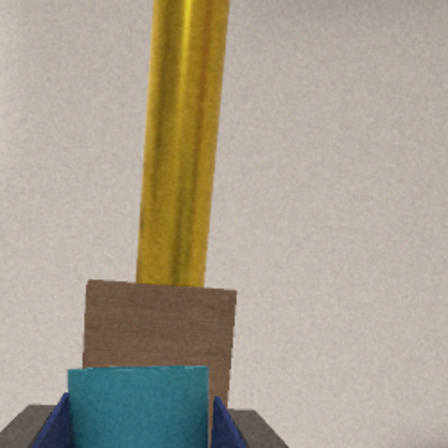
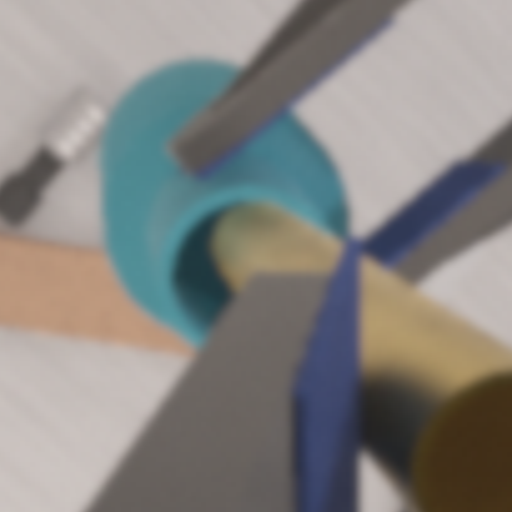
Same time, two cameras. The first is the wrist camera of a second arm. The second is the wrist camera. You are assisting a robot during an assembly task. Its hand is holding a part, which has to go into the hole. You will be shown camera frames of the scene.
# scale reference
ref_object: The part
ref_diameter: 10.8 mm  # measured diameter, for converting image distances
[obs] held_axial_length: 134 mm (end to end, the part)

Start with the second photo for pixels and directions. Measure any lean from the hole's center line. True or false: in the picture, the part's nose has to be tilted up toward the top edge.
True

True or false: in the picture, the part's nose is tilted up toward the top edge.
False

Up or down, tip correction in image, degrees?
Up 6°

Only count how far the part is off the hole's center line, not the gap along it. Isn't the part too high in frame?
Yes

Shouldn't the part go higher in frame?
No
